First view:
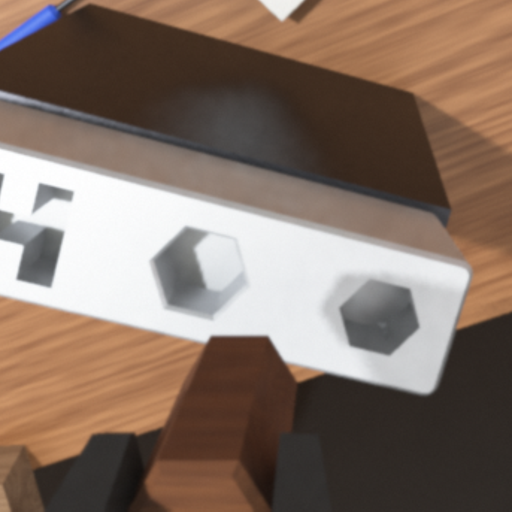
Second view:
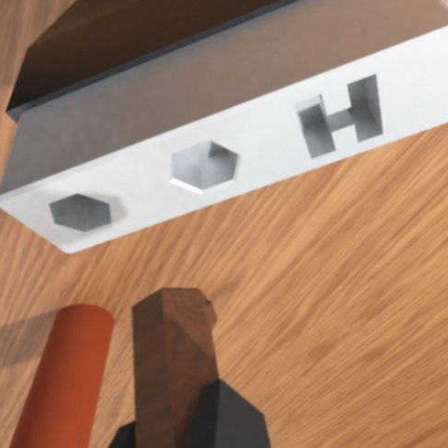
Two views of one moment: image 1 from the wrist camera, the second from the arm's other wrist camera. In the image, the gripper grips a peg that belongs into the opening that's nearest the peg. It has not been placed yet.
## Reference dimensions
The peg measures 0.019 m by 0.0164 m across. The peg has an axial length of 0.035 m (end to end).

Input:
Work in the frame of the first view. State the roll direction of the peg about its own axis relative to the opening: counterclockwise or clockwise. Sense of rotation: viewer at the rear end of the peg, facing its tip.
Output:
Counterclockwise

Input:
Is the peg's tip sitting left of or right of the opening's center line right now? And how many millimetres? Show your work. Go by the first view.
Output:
Tip at [241, 378], opening at [199, 273]
Gap along the axis ≈ 39.7 mm
Pushed straight in, it lands at [256, 285]
Its miss has a component of 57.9 px right
Scale that way ≈ 4.45 px/mm
Offset = 57.9 / 4.45 = 13.0 mm
Final answer: Right, 13.0 mm

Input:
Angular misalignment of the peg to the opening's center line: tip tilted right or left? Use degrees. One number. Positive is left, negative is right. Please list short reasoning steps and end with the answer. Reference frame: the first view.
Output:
Tip at [241, 378]
30 mm back along its center line: [206, 502]
If it were straight, that would be at [220, 506]
The difference has a component of 14.5 px left
At about 8.07 px/mm, that's 14.5 / 8.07 = 1.8 mm
Its rear end leans asin(1.8 / 30) = 3° that way, so its tip points right
Final answer: -3

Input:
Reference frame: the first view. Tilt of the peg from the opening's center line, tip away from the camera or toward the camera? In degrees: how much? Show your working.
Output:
If it were straight, the peg would be seen about 30° from end-on
It's seen about 29° from end-on
Its rear end leans 30 - 29 = 1° toward the camera, so its tip points away from the camera
Final answer: Away, 1 deg
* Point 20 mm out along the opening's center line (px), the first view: [184, 312]
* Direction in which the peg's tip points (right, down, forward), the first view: [0.00, -0.11, 0.99]
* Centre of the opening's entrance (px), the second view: [205, 168]
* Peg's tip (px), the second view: [171, 302]
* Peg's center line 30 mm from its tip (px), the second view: [184, 437]
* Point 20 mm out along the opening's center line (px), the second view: [211, 221]
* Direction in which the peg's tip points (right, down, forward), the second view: [-0.24, -0.74, 0.63]
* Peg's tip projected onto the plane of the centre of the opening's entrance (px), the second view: [167, 183]

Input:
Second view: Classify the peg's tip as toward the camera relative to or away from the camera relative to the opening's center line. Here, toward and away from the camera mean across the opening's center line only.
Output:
Away

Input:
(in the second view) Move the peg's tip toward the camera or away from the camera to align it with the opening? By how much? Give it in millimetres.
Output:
Toward, 5.6 mm
